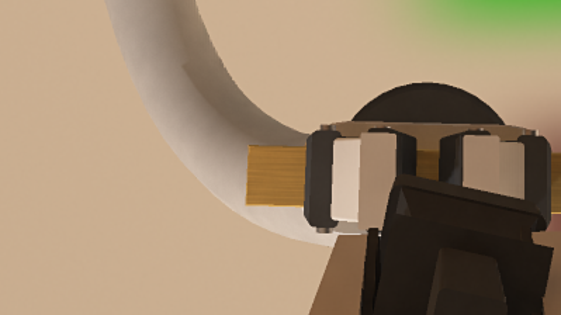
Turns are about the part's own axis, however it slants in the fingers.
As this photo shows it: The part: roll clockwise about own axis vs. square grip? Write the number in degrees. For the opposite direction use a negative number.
+13
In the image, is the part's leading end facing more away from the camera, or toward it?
Away
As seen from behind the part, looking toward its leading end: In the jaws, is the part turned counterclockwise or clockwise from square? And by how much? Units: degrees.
Clockwise, 13°
